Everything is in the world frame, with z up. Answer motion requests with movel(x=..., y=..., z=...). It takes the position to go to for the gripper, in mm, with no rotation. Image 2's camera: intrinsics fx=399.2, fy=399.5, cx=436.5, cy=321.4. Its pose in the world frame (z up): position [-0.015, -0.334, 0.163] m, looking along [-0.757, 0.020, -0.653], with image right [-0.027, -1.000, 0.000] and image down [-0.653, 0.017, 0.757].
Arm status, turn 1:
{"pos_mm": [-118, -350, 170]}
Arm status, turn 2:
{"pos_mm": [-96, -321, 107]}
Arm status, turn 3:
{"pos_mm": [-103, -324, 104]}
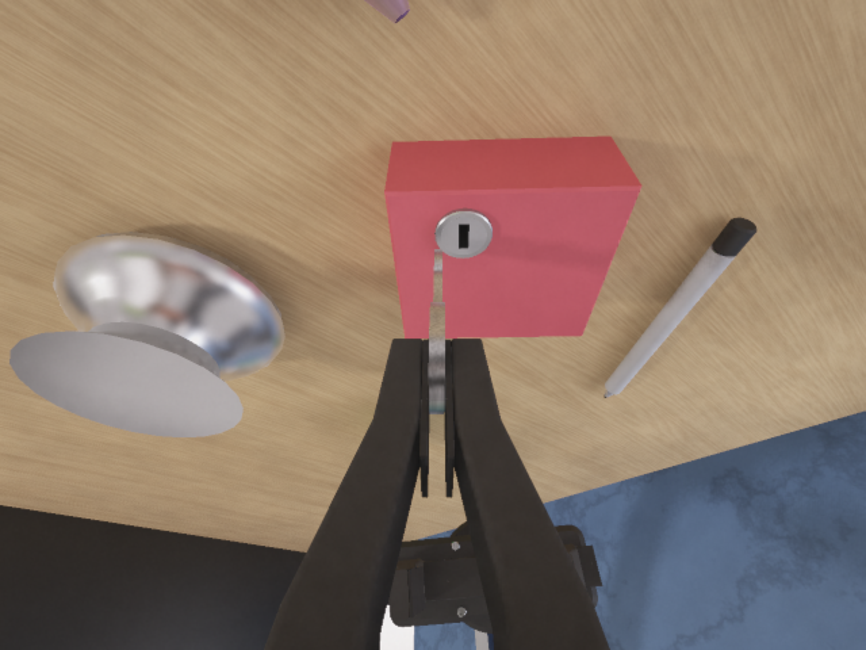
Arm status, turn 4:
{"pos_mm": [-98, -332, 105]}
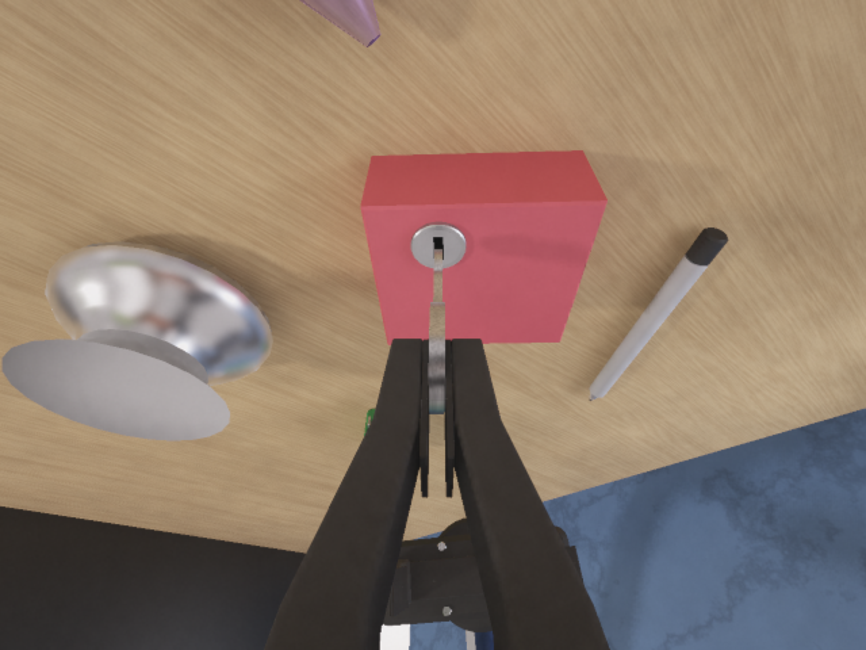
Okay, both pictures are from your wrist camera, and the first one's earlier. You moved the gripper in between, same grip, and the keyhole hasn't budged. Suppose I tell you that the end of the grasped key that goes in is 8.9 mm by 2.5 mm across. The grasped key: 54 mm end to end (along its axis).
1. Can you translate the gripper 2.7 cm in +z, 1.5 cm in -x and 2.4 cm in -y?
movel(x=-113, y=-356, z=132)
